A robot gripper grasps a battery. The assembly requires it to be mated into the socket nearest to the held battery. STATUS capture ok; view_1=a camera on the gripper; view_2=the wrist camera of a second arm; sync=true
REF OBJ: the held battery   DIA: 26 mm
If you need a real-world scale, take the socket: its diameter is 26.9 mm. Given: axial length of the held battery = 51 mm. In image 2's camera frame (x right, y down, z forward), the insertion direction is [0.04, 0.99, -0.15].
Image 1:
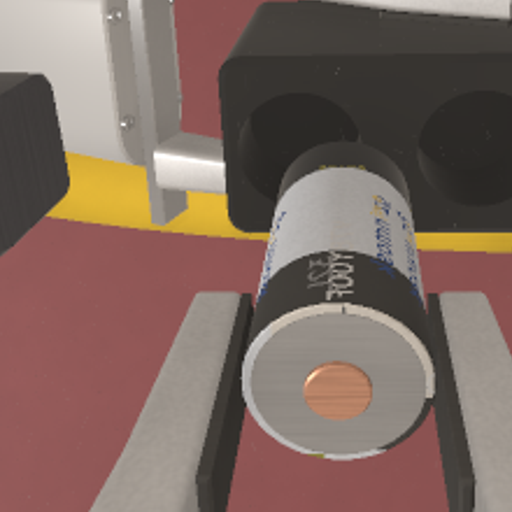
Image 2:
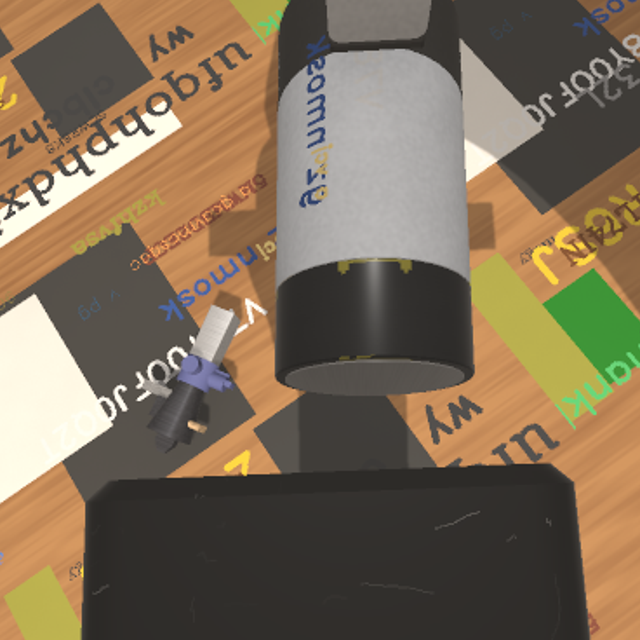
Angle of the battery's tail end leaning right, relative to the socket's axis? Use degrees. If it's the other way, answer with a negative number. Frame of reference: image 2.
2
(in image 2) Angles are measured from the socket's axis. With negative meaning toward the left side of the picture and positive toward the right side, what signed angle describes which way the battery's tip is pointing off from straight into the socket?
-2°
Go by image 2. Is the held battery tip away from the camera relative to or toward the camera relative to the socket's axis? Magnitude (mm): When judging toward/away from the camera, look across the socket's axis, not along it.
away, 9.4 mm
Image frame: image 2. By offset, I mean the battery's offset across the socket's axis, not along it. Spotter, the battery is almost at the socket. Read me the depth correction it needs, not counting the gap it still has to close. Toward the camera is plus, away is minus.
+9.4 mm
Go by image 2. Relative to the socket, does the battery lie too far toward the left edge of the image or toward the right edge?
It lies too far toward the right edge.
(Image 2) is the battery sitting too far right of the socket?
yes
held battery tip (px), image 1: (343, 199)
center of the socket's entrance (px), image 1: (300, 151)
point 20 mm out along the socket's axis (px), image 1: (292, 194)
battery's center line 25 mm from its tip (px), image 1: (341, 274)
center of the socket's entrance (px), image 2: (335, 474)
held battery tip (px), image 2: (373, 381)
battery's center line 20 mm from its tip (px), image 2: (371, 238)
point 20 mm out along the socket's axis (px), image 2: (329, 301)
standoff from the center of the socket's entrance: 12.2 mm
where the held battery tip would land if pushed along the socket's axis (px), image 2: (378, 474)
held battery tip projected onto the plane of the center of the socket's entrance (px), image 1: (344, 172)
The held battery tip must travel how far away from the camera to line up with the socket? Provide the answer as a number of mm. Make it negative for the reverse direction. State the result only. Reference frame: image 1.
-4.0
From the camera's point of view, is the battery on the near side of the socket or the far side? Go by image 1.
The far side.
